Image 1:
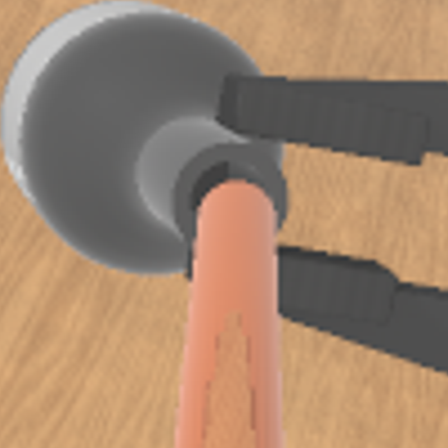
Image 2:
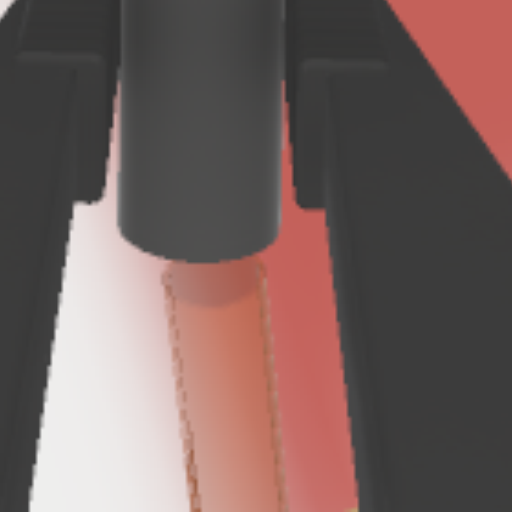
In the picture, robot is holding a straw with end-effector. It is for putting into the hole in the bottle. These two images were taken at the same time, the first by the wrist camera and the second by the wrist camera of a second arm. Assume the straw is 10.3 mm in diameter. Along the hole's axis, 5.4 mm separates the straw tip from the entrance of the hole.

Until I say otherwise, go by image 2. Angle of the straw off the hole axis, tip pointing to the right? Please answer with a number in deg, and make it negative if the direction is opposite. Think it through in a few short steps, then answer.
Tip at (214, 275)
20 mm back along its center line: (231, 432)
If it were straight, that would be at (210, 456)
The difference has a component of 20.3 px to the right
At about 9.73 px/mm, that's 20.3 / 9.73 = 2.1 mm
Its rear end leans asin(2.1 / 20) = 6° that way, so its tip points to the left
Final answer: -6

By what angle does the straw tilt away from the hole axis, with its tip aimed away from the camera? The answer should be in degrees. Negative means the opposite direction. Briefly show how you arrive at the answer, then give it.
Tip at (214, 275)
20 mm back along its center line: (231, 432)
If it were straight, that would be at (210, 456)
The difference has a component of 20.5 px further from the camera
At about 5.6 px/mm, that's 20.5 / 5.6 = 3.7 mm
Its rear end leans asin(3.7 / 20) = 11° that way, so its tip points nearer to the camera
Final answer: -11

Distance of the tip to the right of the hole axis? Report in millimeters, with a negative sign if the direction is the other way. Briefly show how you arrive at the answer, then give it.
Tip at (214, 275), hole at (198, 223)
Gap along the axis ≈ 5.4 mm
Pushed straight in, it lands at (214, 224)
Its miss has a component of 16.1 px to the right
Scale that way ≈ 10.02 px/mm
Offset = 16.1 / 10.02 = 1.6 mm
Final answer: 1.6
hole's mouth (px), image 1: (230, 201)
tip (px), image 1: (236, 218)
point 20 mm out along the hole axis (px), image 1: (260, 223)
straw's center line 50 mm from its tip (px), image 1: (233, 313)
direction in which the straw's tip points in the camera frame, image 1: [0.03, -0.16, 0.99]
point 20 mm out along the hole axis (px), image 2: (195, 406)
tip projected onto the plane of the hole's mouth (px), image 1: (229, 213)

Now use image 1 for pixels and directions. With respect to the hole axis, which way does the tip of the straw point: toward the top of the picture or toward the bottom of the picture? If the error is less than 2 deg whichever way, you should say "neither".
up

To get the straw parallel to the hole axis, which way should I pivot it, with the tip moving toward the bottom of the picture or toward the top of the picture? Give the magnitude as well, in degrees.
down, 4 deg
